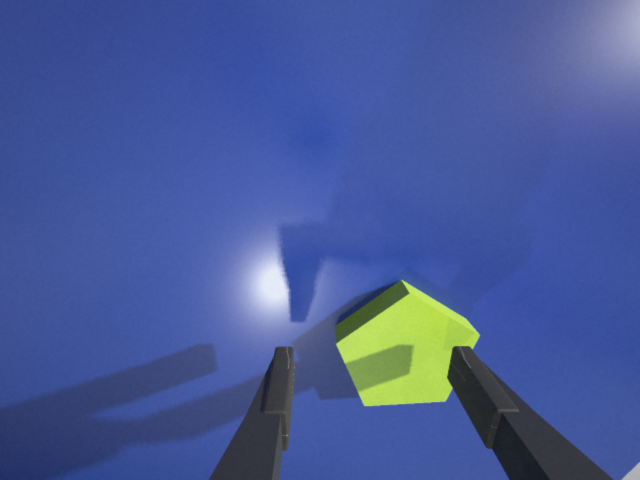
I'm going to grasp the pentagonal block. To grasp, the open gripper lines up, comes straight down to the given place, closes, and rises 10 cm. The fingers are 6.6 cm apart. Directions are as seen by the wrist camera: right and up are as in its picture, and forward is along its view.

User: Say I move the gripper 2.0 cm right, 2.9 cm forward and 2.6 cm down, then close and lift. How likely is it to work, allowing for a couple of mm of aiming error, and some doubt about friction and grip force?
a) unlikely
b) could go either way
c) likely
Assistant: c
